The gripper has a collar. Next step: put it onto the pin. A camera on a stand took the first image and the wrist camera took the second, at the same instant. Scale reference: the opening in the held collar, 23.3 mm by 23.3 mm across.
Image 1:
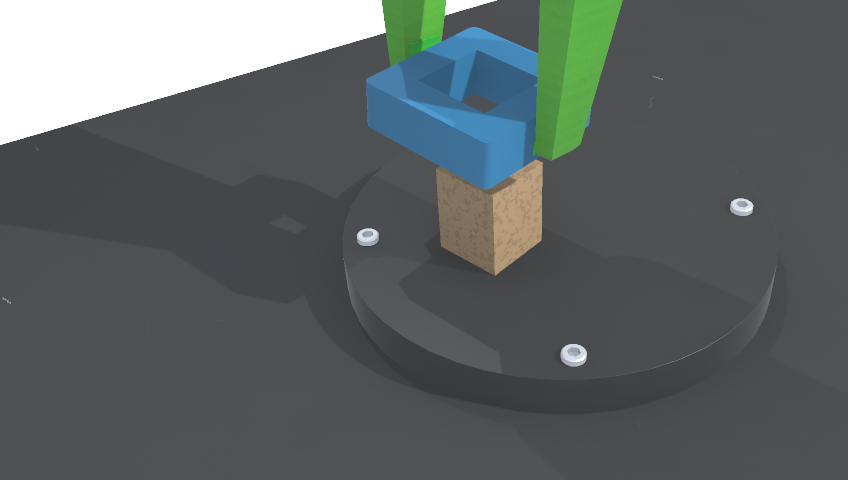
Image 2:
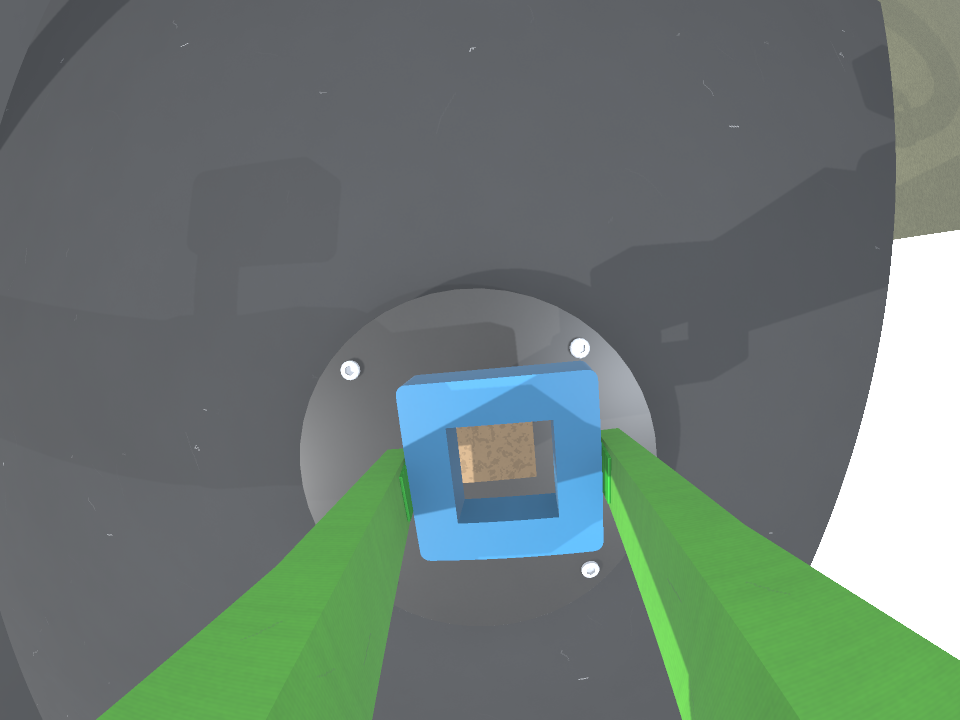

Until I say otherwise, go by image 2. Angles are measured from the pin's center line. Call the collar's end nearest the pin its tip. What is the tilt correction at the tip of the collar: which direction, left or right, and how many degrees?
Left, 3°
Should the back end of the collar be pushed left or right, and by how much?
Right, 3°
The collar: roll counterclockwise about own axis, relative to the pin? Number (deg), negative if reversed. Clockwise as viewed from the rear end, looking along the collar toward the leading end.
0
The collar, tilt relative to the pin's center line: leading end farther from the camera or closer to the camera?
closer
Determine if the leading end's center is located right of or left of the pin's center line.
right
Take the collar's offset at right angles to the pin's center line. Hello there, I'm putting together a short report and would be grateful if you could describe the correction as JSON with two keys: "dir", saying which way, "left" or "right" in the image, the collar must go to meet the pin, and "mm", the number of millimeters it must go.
{"dir": "left", "mm": 2.5}
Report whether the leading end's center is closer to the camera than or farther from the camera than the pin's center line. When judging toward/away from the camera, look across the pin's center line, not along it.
closer
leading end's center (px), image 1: (478,124)
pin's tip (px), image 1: (489,165)
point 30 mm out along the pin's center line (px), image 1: (486,69)
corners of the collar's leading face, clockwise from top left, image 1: (364,125), (472,68), (592,124), (485,192)
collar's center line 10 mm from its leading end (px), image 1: (479,92)
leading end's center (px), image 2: (505,454)
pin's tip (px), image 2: (496,444)
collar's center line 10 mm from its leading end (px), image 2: (504,468)
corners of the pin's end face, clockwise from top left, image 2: (454,411), (530,404), (536,476), (462,483)
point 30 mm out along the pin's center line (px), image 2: (495,482)
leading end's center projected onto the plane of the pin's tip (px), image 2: (505,440)
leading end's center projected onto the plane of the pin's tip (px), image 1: (479,163)
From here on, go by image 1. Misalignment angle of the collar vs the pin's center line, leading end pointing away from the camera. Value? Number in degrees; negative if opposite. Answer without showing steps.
1
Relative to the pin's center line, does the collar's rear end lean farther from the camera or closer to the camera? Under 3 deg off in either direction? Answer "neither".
neither
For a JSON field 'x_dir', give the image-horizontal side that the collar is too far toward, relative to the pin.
left
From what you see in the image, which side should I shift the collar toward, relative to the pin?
The right
